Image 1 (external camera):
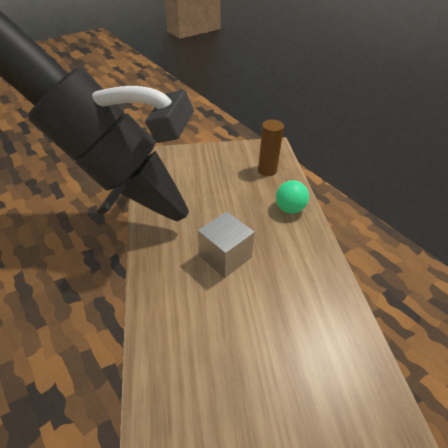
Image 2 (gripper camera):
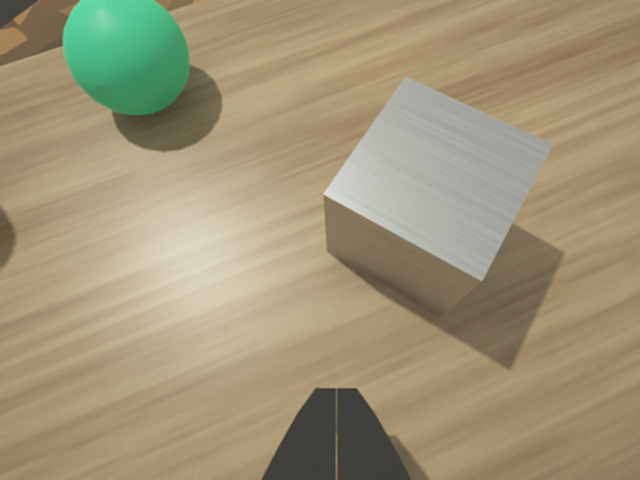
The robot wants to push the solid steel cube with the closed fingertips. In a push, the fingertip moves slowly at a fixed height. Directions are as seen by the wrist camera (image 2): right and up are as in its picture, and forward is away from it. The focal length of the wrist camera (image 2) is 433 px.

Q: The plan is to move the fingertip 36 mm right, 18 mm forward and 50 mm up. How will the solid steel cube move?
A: It slides, and turns counterclockwise by about 40° (seen from above).
